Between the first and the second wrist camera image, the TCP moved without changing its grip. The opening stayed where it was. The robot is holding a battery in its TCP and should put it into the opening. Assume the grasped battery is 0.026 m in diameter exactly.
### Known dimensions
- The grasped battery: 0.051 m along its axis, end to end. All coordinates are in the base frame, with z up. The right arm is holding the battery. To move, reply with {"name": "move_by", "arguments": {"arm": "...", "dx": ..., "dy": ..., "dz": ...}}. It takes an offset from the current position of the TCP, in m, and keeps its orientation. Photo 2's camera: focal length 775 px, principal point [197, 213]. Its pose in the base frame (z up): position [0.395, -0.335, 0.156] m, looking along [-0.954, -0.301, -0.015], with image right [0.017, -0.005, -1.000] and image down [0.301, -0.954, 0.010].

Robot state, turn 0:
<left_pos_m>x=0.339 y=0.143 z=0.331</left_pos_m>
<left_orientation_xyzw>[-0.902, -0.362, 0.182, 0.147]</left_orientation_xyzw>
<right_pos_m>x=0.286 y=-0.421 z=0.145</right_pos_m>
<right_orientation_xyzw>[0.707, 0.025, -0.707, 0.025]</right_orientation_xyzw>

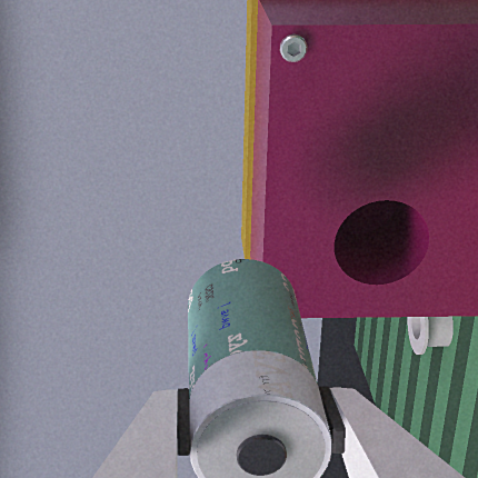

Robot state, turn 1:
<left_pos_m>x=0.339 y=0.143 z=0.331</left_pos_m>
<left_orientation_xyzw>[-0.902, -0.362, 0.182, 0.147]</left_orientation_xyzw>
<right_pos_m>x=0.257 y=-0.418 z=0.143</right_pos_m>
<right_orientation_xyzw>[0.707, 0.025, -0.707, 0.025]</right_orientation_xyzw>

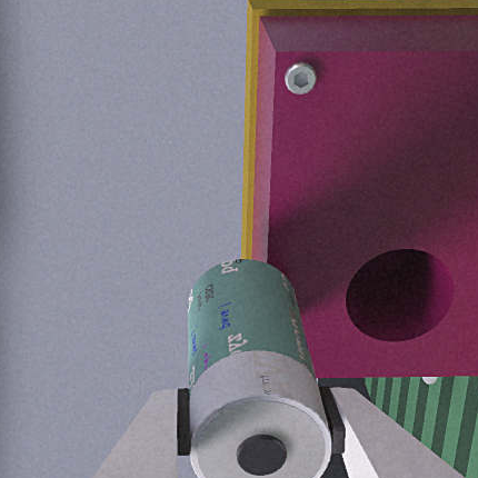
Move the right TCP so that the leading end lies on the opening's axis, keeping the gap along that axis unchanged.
{"name": "move_by", "arguments": {"arm": "right", "dx": 0.000, "dy": -0.001, "dz": -0.039}}
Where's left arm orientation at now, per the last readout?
[-0.902, -0.362, 0.182, 0.147]
